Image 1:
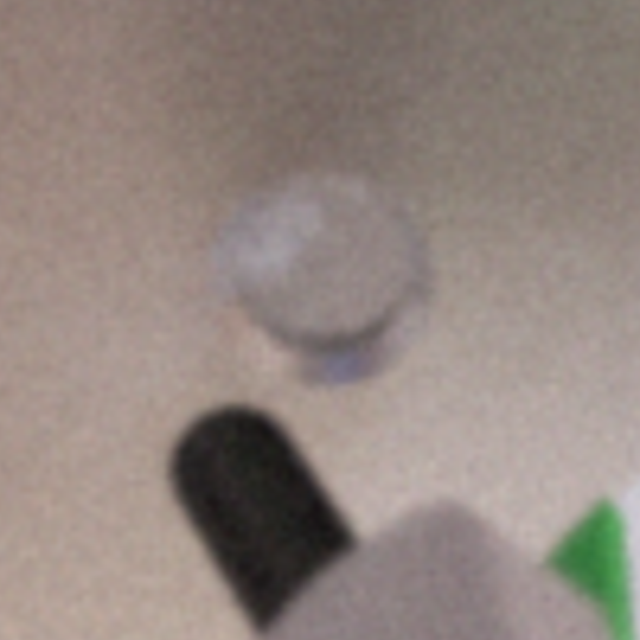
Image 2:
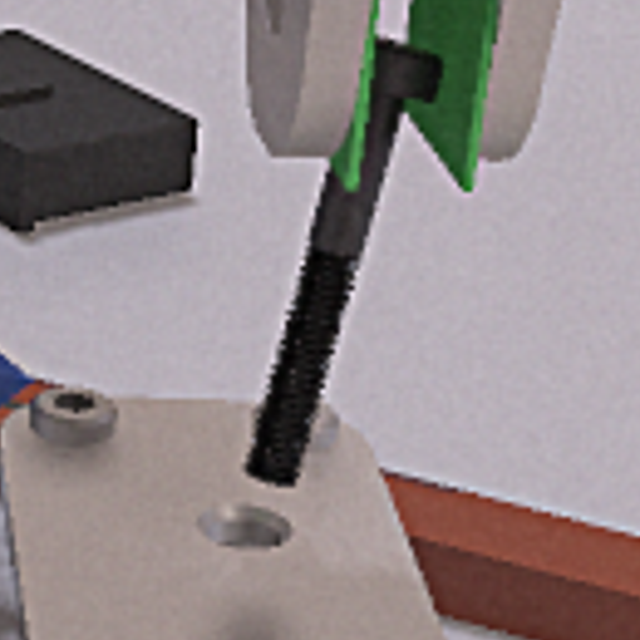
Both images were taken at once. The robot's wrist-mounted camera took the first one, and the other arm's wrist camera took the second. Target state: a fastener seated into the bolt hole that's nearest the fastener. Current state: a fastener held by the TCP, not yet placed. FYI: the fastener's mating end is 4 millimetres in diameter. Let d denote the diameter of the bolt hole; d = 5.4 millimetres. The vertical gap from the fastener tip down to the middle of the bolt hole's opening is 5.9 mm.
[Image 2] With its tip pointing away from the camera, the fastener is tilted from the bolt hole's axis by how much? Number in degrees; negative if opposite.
-14

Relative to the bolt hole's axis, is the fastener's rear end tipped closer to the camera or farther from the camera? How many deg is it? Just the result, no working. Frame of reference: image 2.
farther, 14°

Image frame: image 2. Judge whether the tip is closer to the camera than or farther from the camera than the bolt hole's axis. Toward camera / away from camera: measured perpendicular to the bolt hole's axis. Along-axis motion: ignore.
closer

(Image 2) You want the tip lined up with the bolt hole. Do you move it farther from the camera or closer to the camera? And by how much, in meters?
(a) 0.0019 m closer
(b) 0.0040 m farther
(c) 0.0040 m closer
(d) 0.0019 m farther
b

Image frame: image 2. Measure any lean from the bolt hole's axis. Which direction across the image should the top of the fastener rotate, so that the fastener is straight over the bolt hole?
Left

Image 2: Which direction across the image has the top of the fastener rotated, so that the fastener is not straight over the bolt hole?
Right
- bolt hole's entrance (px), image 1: (321, 281)
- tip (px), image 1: (230, 463)
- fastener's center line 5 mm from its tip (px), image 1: (272, 530)
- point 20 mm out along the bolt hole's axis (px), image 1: (297, 556)
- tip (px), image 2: (269, 478)
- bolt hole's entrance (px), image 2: (244, 526)
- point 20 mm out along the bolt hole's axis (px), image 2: (273, 263)
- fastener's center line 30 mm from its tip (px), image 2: (390, 52)
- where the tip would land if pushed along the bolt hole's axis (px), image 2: (261, 555)
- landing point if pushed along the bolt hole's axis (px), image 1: (240, 387)
